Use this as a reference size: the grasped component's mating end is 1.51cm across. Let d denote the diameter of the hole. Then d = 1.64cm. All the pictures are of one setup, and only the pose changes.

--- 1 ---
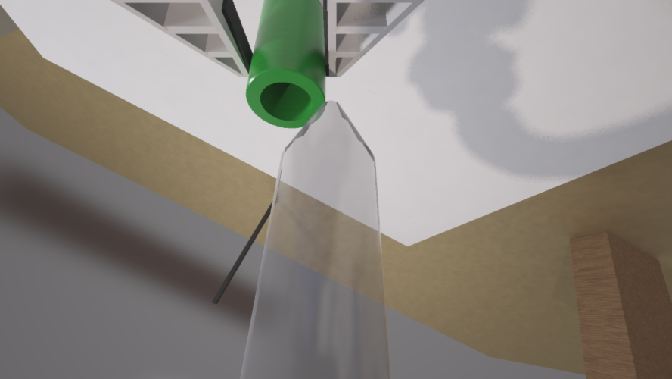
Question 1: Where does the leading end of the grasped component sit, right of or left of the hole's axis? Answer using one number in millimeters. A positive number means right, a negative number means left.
10.6
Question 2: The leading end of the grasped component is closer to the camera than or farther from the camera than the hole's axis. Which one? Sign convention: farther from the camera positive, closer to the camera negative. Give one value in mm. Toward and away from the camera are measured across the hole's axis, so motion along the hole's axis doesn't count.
-26.2
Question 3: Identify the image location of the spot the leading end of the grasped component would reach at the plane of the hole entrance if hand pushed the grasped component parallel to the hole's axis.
(330, 24)

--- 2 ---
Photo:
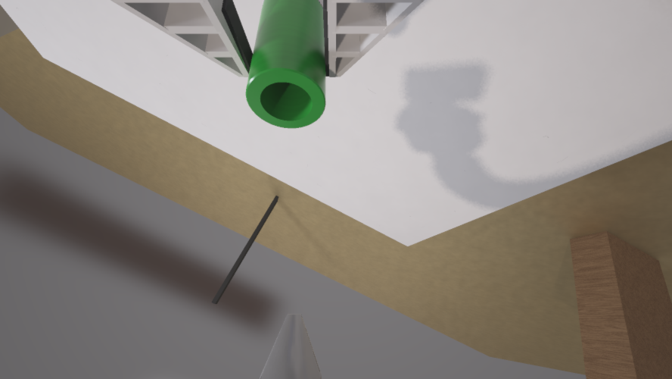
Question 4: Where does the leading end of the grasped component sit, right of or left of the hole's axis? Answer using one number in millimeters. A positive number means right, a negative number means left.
6.5
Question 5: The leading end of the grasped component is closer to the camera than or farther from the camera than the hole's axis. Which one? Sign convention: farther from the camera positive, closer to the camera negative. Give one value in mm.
14.3
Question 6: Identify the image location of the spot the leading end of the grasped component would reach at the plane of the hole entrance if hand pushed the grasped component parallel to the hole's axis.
(303, 133)

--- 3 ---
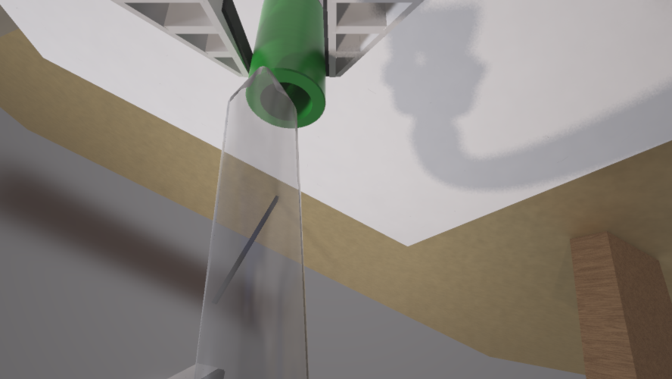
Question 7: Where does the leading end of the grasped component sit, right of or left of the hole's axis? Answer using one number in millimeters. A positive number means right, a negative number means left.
-6.9
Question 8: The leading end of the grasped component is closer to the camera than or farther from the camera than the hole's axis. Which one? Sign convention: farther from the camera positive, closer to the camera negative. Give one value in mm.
-15.3
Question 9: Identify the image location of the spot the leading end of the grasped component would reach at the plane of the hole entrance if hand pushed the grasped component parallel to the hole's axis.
(267, 55)

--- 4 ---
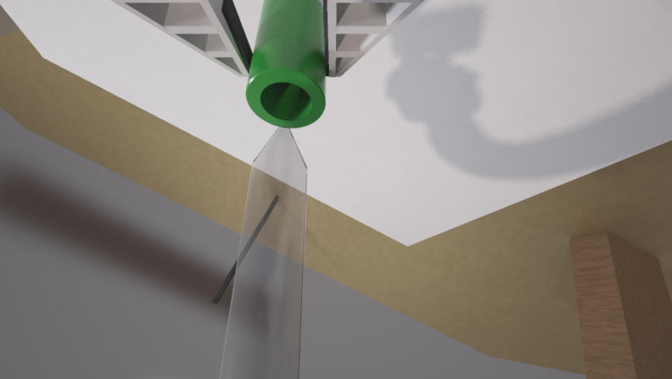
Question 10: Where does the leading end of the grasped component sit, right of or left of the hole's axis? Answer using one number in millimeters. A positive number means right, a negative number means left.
0.0
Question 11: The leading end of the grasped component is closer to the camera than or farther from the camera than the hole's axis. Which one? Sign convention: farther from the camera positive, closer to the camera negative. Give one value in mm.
-0.1
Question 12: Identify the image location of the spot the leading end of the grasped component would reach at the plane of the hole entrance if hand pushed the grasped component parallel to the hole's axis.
(286, 102)

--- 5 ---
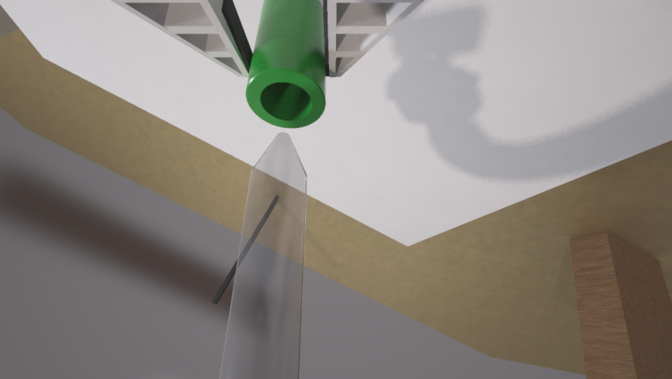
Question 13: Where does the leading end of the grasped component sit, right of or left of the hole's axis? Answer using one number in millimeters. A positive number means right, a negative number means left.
0.0
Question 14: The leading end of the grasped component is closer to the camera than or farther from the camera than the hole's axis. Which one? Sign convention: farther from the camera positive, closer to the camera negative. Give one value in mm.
0.0
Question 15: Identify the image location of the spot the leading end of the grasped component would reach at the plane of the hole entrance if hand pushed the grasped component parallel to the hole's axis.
(286, 103)
